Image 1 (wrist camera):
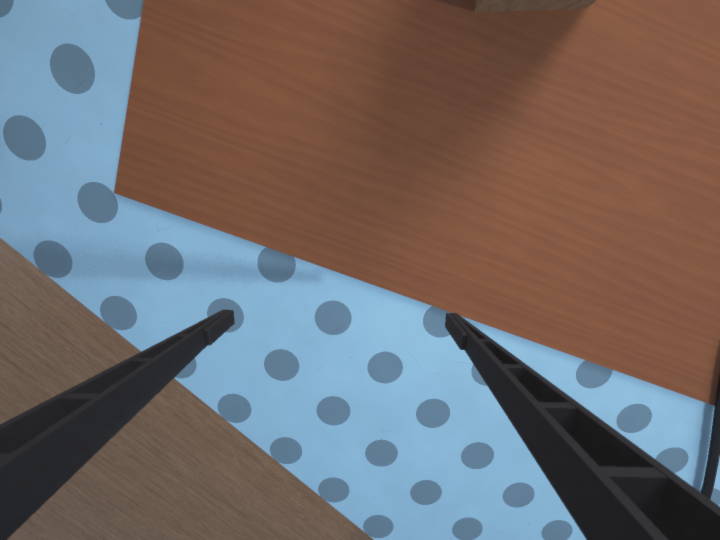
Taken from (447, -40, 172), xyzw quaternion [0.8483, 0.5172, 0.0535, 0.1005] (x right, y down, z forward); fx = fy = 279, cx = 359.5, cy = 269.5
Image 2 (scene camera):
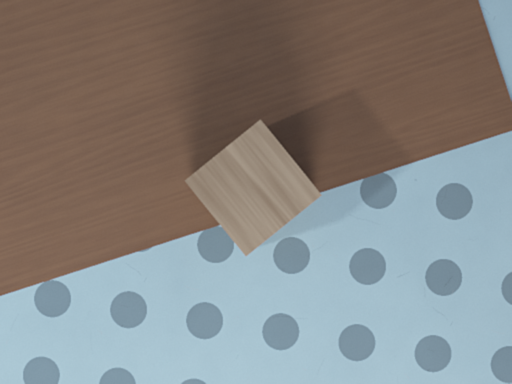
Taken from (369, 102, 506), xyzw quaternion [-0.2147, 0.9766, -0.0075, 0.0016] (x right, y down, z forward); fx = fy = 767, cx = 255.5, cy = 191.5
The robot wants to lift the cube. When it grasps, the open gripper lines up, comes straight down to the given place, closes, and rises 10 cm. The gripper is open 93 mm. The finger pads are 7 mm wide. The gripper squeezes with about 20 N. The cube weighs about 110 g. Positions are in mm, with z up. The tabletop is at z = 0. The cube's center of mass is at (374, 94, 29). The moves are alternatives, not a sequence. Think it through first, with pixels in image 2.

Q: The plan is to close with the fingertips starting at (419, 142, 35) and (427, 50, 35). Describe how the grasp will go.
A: Open fingertips: (154, 229) and (205, 87)
Their height above the table: 35 mm
Way in: clear.
Between the pads: nothing. They close 6 mm to the side of it.
Answer: The fingers miss it, and close on air.

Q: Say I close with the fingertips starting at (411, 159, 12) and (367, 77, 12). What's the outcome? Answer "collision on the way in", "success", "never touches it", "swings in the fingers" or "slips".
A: Open fingertips: (159, 256) and (274, 169)
Their height above the table: 12 mm
Way in: a finger hits the cube at (275, 159).
Answer: collision on the way in

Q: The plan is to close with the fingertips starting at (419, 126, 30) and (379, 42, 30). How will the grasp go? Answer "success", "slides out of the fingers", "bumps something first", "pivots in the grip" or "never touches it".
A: Open fingertips: (165, 205) and (280, 109)
Their height above the table: 30 mm
Way in: clear.
The fingers overlap it by 27 mm from their tips.
Width at the pads: 56 mm
Once gripped, the pads press on it head-on.
Weight: about 110 g
Center of mass: (253, 188), 28 mm horizontally from the middle of where it's gripped
The pads can hold that.
Answer: success

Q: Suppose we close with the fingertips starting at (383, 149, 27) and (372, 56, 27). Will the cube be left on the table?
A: Open fingertips: (203, 262) and (280, 134)
Their height above the table: 27 mm
Way in: clear.
The fingers overlap it by 30 mm from their tips.
Width at the pads: 61 mm
Once gripped, the pads press on it about 15° from head-on.
Weight: about 110 g
Center of mass: (253, 188), 3 mm horizontally from the middle of where it's gripped
The pads can hold that.
Answer: No
